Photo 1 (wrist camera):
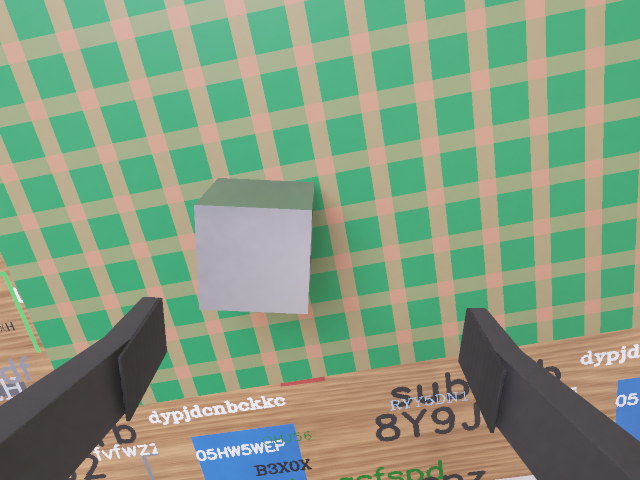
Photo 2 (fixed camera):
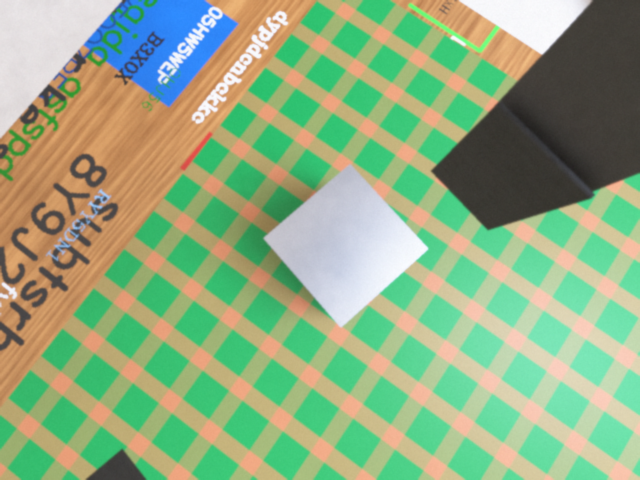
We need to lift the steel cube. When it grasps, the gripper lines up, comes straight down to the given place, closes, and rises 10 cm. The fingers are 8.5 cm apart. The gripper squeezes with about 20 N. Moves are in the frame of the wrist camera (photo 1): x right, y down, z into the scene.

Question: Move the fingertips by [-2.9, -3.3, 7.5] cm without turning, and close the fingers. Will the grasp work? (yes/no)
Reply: yes

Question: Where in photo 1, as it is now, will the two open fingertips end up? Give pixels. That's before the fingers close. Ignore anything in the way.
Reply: [154, 220] and [345, 226]

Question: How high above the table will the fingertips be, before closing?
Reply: 4.3 cm
